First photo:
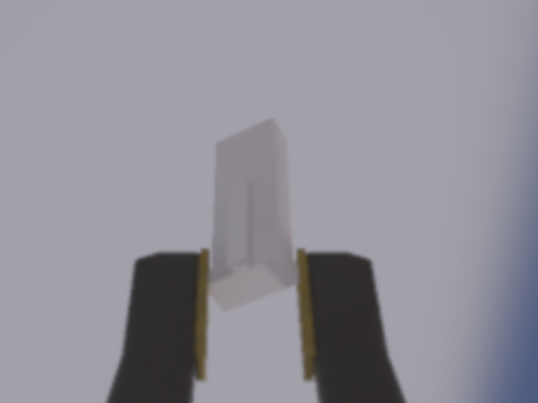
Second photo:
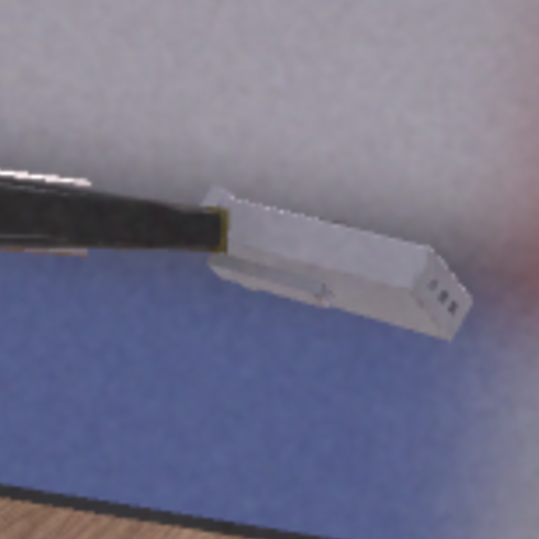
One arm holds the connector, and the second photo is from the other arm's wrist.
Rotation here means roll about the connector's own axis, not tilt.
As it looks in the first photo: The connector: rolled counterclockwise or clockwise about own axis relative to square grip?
Counterclockwise

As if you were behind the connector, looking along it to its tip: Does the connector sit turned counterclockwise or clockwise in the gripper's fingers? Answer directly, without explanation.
Counterclockwise

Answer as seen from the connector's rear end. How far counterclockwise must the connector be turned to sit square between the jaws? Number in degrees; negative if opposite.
-29.5

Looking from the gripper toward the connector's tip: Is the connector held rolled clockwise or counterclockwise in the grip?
Counterclockwise
